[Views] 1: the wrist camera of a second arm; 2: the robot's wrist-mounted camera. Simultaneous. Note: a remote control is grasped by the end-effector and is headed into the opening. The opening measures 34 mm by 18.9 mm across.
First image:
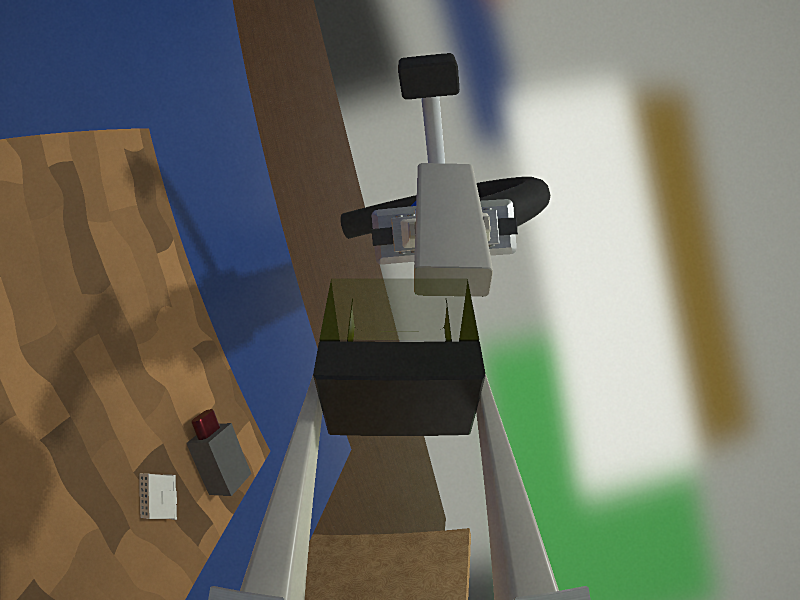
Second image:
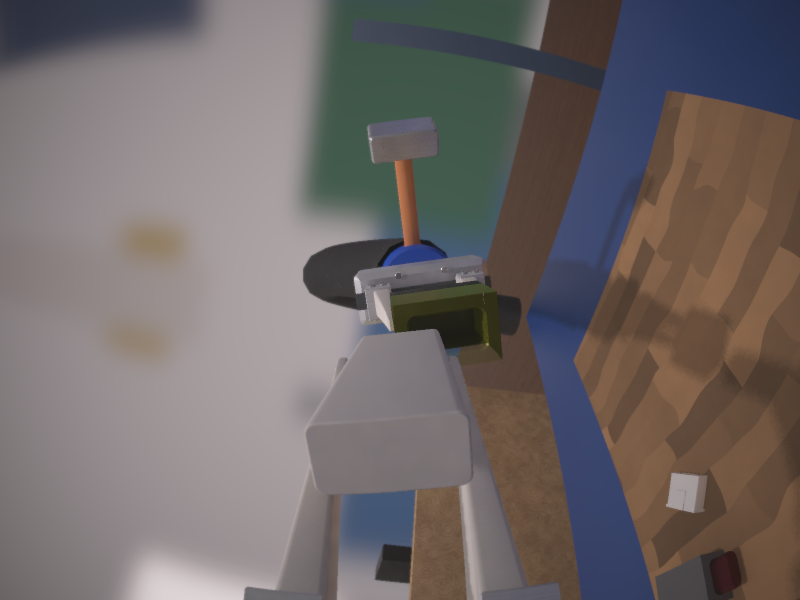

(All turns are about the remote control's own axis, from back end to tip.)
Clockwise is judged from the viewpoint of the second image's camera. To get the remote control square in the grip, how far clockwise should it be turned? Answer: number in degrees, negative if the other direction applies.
+6
